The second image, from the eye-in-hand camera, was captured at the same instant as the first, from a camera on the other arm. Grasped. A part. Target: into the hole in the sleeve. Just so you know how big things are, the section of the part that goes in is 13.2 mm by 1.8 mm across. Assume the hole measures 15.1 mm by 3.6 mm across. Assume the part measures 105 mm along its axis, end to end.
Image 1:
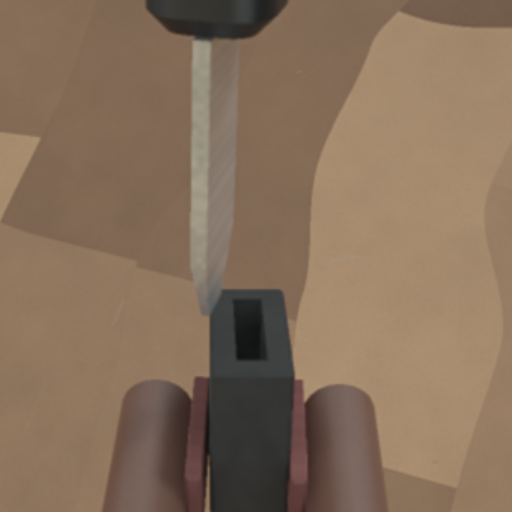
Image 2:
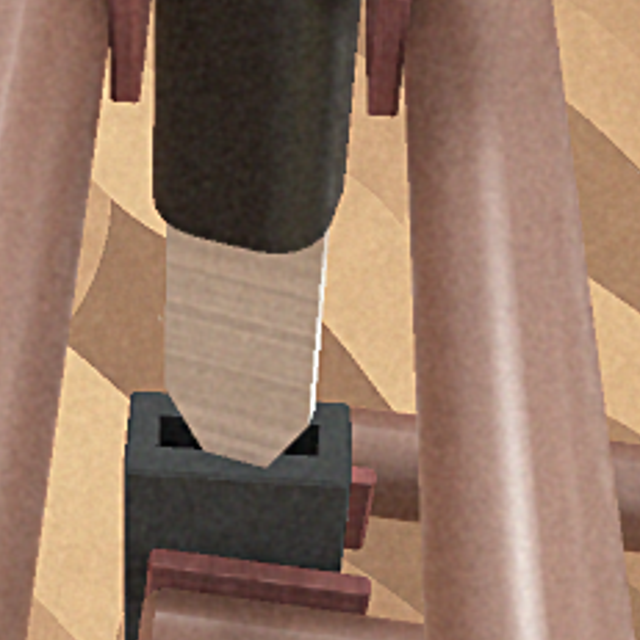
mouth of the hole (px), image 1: [249, 328]
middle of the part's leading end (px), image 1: [211, 304]
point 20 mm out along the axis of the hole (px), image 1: [253, 168]
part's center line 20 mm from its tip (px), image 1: [215, 140]
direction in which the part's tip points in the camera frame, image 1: [-0.03, 0.82, 0.57]
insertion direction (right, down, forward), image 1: [0.00, 0.82, 0.57]
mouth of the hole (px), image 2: [238, 435]
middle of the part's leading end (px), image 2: [236, 455]
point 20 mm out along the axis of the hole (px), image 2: [246, 293]
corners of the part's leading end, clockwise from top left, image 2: [206, 443], [268, 460], [265, 467], [203, 450]
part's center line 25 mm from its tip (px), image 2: [245, 265]
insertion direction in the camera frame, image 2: [-0.01, 0.78, 0.62]
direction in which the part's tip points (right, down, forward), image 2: [-0.02, 0.79, 0.61]
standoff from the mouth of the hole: 3 mm
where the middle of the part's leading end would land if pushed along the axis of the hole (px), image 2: [234, 476]
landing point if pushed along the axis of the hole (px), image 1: [211, 327]
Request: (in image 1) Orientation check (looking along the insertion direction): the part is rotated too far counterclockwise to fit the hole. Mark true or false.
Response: False
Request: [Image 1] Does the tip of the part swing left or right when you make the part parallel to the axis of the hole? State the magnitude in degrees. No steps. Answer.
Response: 1 degree right
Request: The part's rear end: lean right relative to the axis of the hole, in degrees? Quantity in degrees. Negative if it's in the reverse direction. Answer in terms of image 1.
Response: 1
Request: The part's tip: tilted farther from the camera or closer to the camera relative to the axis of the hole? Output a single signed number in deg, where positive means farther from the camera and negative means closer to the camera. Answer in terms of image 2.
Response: -1
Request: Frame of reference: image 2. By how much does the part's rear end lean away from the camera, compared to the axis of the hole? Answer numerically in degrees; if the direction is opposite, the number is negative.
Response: 1
